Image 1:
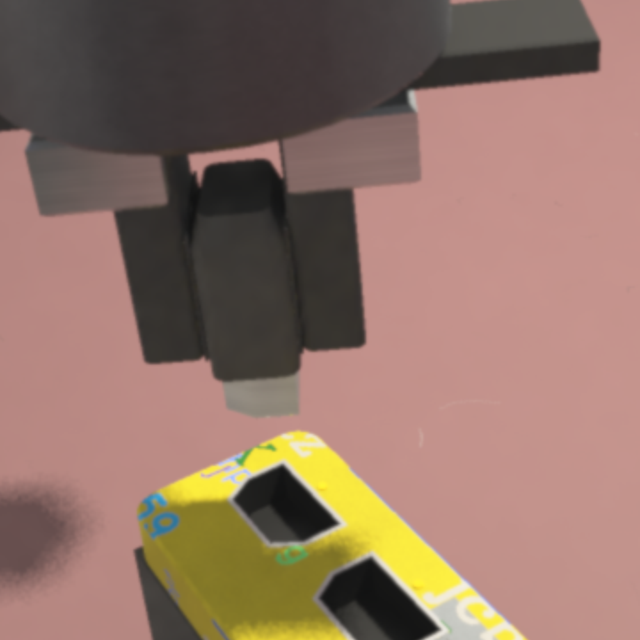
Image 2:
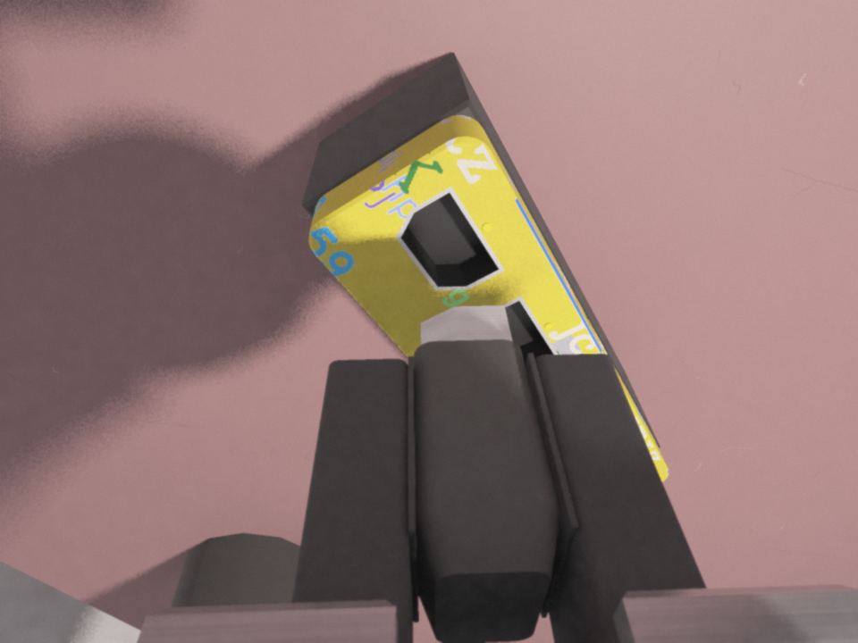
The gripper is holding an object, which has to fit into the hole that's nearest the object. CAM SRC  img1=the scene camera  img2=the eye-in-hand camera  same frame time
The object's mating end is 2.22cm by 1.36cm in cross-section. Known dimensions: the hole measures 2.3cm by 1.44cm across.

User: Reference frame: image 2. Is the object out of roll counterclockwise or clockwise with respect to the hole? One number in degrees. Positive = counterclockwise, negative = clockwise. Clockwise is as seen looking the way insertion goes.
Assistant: -31
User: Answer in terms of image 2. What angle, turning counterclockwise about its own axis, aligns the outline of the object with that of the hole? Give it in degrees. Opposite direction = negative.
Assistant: 31
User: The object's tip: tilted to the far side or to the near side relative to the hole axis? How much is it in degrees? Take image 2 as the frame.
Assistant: 0°
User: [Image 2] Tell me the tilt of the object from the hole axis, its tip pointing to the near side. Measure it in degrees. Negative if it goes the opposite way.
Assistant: 0
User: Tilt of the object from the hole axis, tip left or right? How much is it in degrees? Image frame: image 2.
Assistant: 1° right
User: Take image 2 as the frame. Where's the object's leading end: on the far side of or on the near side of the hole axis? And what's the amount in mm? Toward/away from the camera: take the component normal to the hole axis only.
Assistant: 1 mm to the far side
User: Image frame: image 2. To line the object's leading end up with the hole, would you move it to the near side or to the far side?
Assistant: near side
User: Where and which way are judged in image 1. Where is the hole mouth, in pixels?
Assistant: (281, 506)
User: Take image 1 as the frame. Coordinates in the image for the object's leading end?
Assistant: (264, 381)
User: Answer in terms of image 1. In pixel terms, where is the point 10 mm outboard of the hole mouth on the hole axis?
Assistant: (276, 469)
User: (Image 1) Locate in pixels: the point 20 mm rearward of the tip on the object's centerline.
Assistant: (251, 294)
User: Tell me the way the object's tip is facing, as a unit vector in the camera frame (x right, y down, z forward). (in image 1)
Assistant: [0.13, 0.83, 0.54]
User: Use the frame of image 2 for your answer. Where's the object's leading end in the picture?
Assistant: (460, 354)
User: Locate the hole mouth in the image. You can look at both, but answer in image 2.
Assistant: (447, 248)
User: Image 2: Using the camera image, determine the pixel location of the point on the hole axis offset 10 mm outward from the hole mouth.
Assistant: (451, 273)
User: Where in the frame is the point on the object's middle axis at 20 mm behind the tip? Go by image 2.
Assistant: (470, 448)
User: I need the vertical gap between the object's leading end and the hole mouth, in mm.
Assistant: 33
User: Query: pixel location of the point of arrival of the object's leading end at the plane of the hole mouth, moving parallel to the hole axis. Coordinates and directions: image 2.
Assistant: (446, 253)
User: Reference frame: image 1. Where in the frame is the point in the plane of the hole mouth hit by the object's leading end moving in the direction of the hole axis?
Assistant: (280, 511)
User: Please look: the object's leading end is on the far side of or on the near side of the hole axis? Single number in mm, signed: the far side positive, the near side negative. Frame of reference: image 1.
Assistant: -1
